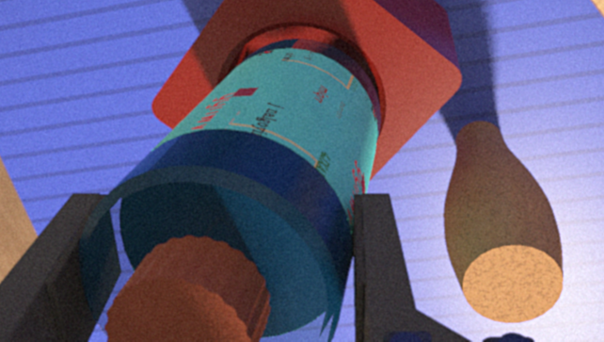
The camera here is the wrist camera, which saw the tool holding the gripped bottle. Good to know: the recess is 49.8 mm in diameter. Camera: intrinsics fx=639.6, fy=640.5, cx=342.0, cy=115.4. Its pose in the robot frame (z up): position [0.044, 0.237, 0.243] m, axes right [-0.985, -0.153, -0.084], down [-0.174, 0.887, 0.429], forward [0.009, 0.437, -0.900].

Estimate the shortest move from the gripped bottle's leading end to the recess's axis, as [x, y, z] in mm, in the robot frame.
[1.5, -1.2, 0.0]
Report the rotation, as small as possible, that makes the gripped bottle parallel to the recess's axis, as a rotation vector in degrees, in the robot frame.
[-4, -4, 0]
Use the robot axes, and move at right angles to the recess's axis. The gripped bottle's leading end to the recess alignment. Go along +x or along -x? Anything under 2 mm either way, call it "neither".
neither
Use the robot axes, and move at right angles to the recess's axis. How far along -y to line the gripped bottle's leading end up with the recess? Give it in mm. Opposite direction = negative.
1.2
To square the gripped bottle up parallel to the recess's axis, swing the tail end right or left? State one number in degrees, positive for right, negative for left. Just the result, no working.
4
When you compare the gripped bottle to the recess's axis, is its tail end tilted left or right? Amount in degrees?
Left, 4°
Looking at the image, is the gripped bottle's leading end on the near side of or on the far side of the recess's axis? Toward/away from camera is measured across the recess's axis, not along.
Far side
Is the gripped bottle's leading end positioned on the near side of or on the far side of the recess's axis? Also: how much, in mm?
Far side, 0.9 mm
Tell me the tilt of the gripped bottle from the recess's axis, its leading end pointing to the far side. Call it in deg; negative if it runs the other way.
4
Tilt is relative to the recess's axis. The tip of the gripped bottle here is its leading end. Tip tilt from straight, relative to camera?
4° away from the camera.
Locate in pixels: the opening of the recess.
[300, 104]
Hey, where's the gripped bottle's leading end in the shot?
[303, 113]
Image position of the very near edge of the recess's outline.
[324, 33]
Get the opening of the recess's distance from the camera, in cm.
20.0 cm
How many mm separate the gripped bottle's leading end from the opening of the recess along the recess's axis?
3.4 mm
